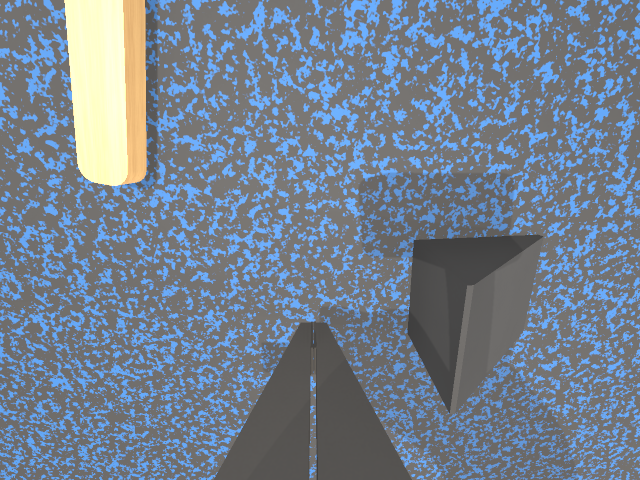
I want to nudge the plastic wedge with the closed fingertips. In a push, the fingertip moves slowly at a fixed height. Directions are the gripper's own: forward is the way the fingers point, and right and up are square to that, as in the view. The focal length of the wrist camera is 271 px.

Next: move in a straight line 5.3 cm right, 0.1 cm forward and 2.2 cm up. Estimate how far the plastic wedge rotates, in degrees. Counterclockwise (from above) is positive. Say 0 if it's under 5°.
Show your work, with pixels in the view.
The push goes from [313, 333] to [446, 287].
In the view, it goes mostly right.
The center of mass is at [469, 304]. Projected to the push's height, it's at [476, 310].
The push's line passes above the center of mass.
Pushing right, above the center of mass, turns it clockwise.
Answer: -6

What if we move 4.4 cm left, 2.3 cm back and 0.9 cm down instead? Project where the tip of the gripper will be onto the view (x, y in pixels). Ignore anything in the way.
[186, 397]

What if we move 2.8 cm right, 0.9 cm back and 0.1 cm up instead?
[385, 346]
